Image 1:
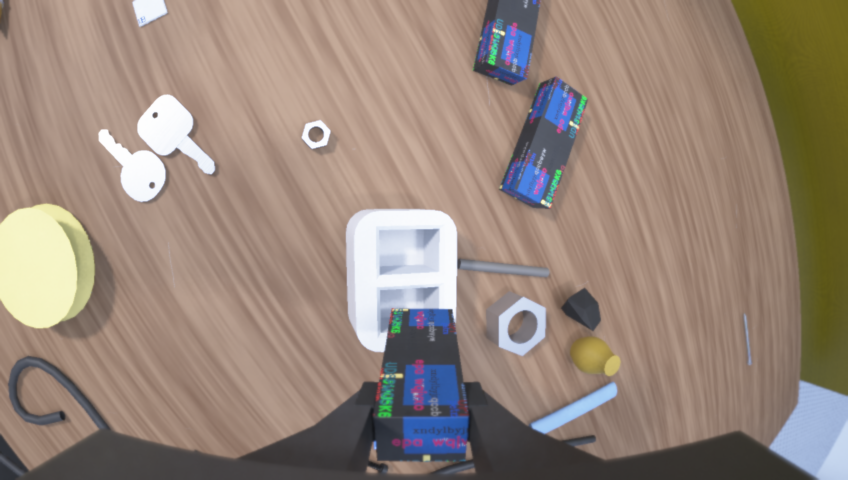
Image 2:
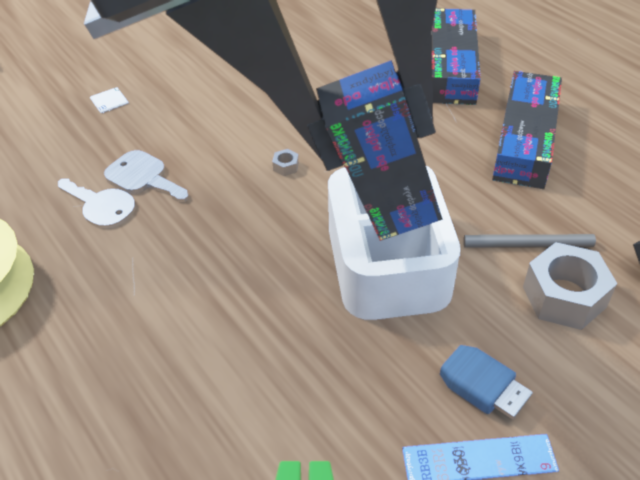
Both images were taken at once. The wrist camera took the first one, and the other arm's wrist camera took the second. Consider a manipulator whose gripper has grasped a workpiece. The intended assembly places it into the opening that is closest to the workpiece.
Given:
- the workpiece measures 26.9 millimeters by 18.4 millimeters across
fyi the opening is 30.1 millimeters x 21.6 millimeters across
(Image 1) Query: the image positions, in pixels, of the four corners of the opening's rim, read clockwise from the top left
[380, 291], [440, 287], [440, 328], [381, 334]

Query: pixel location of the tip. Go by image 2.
[405, 212]

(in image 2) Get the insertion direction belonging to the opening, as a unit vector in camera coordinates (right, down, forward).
[0.03, 0.68, 0.74]

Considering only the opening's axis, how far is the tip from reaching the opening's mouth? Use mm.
17.4 mm

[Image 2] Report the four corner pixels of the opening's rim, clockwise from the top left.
[363, 222], [430, 215], [442, 251], [372, 259]

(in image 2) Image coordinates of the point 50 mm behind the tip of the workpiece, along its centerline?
[377, 140]

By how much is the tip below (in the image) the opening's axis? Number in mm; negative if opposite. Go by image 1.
2.8

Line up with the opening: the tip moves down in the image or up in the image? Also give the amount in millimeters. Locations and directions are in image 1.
up, 2.8 mm

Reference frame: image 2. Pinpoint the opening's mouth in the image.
[402, 236]

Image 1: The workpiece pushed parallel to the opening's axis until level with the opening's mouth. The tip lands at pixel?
[411, 316]

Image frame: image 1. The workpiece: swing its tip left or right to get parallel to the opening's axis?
left

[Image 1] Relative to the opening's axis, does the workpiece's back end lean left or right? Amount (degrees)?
left, 18°

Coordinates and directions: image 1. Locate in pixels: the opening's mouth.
[411, 310]

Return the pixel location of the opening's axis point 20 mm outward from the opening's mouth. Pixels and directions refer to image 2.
[405, 203]

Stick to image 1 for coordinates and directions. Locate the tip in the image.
[422, 326]

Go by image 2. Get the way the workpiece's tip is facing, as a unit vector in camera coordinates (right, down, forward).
[0.30, 0.49, 0.82]

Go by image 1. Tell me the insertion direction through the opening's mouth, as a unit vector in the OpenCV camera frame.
[-0.31, -0.08, 0.95]

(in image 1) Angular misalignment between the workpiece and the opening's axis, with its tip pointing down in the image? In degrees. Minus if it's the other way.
-9

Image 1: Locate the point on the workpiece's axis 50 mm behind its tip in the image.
[421, 391]

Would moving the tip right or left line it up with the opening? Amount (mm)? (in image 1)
right, 0.1 mm

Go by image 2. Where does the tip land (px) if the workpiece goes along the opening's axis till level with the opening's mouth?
[403, 241]

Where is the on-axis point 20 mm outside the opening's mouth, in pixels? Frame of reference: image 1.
[424, 322]

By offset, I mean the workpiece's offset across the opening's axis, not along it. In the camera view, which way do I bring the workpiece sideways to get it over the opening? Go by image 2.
To the left

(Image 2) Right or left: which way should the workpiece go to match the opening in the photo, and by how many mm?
Left, 0.7 mm

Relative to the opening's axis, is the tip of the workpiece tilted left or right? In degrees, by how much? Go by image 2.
right, 14°

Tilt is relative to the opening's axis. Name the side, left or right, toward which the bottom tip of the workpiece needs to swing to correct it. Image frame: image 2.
left
